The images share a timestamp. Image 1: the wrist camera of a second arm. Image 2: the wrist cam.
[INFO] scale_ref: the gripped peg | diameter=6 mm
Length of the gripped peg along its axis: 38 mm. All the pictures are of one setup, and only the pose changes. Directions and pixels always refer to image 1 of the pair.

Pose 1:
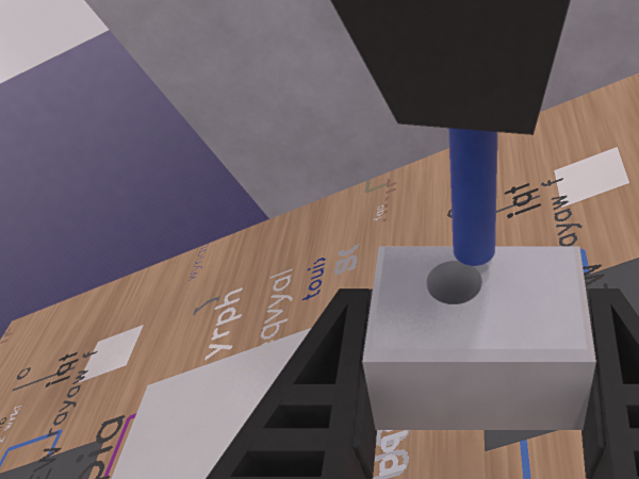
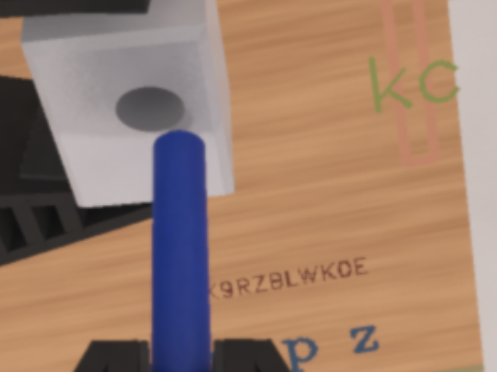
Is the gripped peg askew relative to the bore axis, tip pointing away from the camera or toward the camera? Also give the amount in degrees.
0 deg
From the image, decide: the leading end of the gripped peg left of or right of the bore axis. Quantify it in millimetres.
2.9 mm right
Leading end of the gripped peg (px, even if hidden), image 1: (474, 252)
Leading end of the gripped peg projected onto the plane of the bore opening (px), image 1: (474, 266)
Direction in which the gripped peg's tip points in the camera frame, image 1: [0.00, 0.75, 0.66]
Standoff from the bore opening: 3.0 mm

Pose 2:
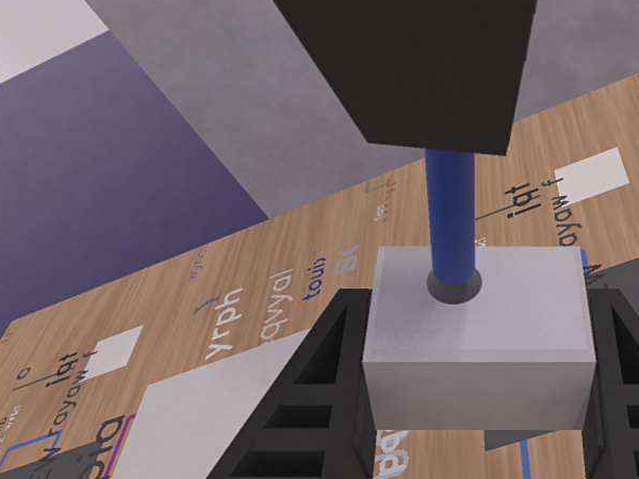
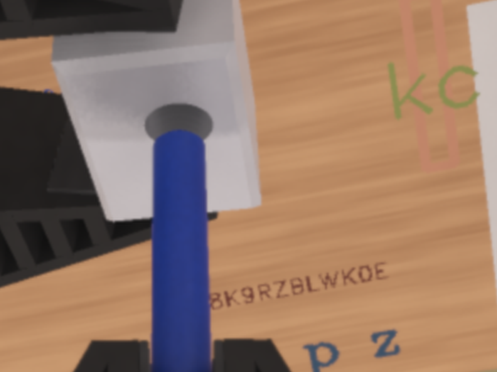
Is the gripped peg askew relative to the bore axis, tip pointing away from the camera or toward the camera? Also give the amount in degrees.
0 deg
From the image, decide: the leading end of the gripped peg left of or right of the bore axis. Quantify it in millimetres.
0.0 mm
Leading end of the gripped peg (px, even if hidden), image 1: (453, 270)
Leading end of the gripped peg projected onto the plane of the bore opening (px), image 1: (454, 281)
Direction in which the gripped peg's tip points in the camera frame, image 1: [0.00, 0.75, 0.66]
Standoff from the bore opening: 2.6 mm

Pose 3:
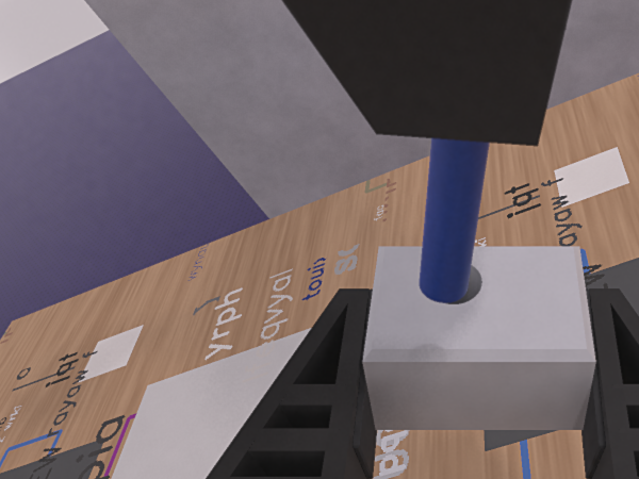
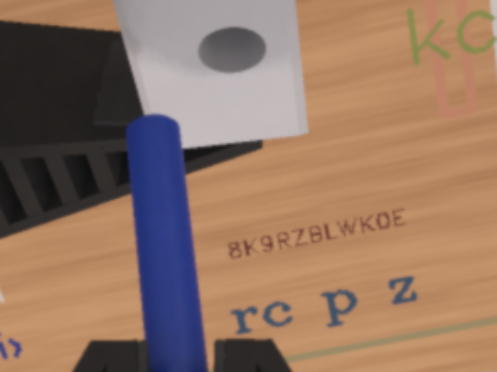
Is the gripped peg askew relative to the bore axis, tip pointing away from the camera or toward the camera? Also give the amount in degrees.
3 deg toward
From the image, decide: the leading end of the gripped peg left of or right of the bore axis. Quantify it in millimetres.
1.5 mm left
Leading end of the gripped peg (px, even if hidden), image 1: (443, 287)
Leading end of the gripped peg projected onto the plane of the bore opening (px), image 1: (445, 337)
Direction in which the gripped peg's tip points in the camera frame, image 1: [-0.11, 0.78, 0.62]
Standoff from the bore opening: 10.5 mm
